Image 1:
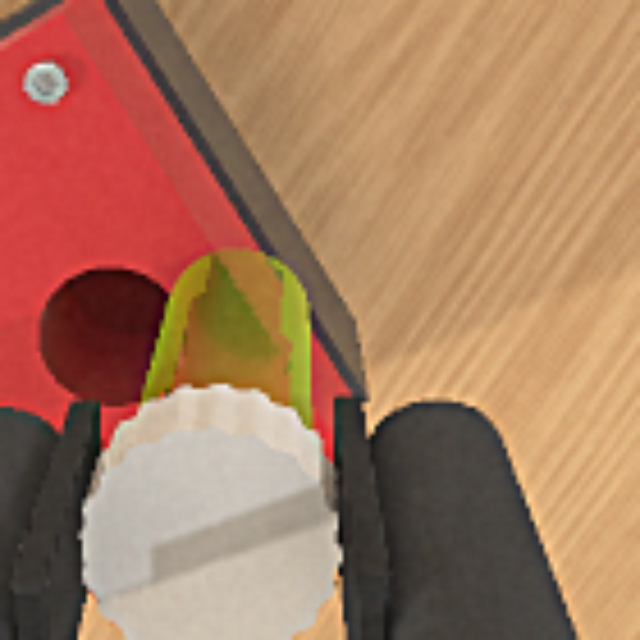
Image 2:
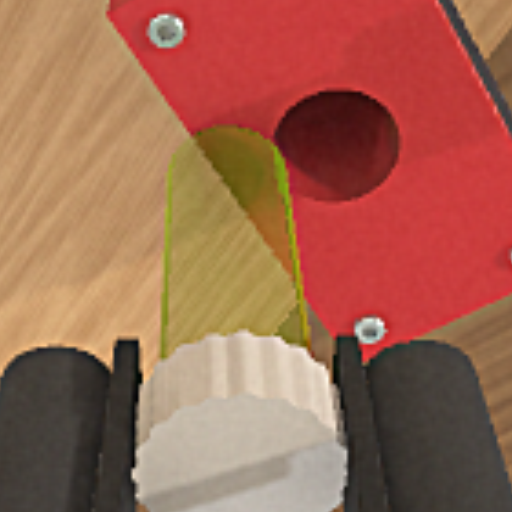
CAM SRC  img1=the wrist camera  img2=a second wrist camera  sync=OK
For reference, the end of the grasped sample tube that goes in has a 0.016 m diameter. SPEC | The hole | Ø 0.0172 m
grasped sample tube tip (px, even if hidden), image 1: (238,313)
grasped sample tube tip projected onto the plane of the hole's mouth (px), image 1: (239,309)
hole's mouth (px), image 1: (112,337)
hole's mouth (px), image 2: (335,147)
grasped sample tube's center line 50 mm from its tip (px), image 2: (239,440)
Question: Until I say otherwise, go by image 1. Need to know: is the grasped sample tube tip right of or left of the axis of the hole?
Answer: right
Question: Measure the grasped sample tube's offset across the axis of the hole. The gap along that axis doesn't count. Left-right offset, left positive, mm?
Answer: -13.7 mm
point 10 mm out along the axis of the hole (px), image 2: (343,184)
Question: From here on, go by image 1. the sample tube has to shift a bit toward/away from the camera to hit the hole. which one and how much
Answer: away, 6.1 mm
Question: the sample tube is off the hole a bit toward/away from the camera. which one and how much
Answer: toward, 6.1 mm
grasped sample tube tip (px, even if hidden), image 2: (226,175)
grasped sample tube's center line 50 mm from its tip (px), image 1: (213,521)
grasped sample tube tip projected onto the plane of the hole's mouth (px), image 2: (226,170)
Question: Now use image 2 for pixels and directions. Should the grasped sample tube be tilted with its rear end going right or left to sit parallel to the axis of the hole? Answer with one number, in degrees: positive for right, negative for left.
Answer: -1
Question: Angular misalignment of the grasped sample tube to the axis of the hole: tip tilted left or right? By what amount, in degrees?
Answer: left, 1°
